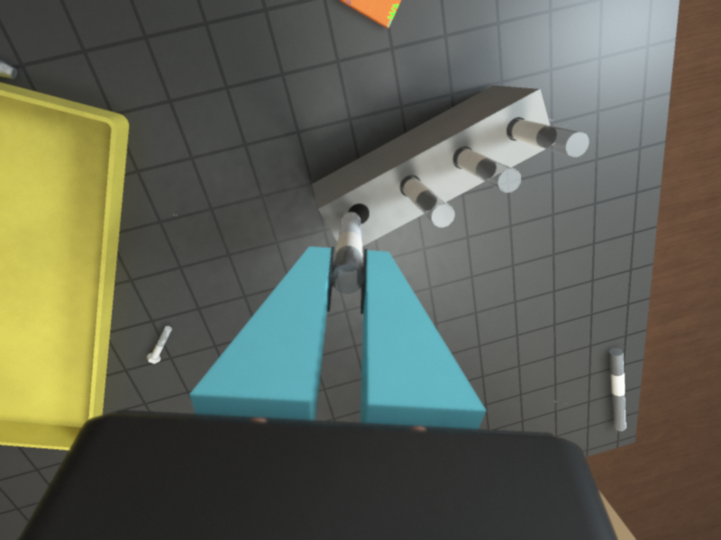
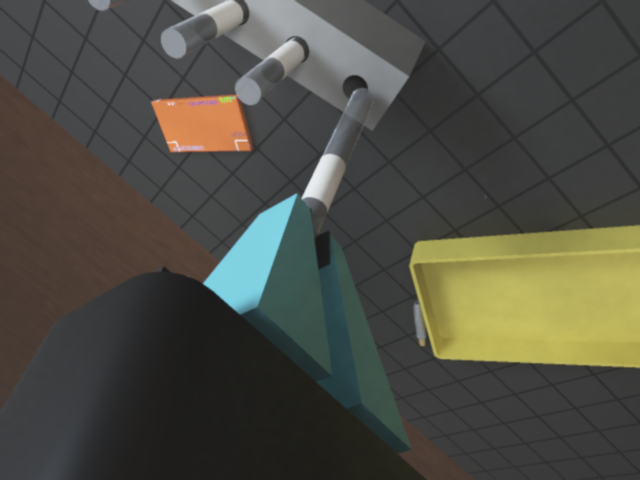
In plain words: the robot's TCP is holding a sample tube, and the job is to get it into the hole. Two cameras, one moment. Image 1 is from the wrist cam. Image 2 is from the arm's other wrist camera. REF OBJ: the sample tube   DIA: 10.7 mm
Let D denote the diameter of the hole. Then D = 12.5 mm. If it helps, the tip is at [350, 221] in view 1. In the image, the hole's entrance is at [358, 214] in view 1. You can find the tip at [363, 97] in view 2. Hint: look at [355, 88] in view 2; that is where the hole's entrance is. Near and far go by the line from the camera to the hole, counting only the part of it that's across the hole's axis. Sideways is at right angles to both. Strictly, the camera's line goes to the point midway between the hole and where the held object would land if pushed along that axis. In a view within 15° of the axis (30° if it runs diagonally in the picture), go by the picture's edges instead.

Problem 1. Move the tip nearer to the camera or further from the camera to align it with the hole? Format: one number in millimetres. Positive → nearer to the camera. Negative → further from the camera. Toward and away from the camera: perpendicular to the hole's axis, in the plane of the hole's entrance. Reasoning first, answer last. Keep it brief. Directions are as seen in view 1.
View 1: tip at [350, 221], hole at [358, 214]
View 2: tip at [363, 97], hole at [355, 88]
Let g be the gap along the axis, d the offset away from view 1's camera, and s the offset to the right in view 1
s ≈ -5.6 mm
In view 1 it looks 1.5 mm out along the axis: 0.34 g + 0.94 d + 0.03 s = 1.5
In view 2 it looks 1.1 mm out along the axis: 0.41 g - 0.91 d + 0.03 s = 1.1
Solving: g = 3.9 mm, d = 0.4 mm
=> +0.4

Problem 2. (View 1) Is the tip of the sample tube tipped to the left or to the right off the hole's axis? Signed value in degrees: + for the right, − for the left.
+5

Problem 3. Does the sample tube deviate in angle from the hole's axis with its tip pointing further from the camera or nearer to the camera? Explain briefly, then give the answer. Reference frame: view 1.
If it were straight, the sample tube would be seen about 20° from end-on
It's seen about 11° from end-on
Its back end leans 20 - 11 = 9° nearer to the camera, so its tip points further from the camera
=> further
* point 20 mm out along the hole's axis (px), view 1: [364, 225]
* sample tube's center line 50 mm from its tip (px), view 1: [349, 243]
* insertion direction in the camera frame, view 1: [-0.16, -0.41, 0.90]
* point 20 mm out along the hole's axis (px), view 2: [344, 104]
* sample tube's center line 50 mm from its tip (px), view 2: [332, 165]
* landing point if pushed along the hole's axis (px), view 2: [365, 94]
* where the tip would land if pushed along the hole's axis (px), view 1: [349, 219]

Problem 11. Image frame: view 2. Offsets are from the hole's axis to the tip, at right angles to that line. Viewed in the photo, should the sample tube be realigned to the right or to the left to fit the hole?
Left

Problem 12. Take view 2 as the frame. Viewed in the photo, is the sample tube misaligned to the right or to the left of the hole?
Right

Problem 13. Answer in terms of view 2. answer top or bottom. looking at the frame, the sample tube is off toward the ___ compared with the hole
bottom

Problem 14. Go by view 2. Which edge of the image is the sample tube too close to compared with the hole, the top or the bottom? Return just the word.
bottom
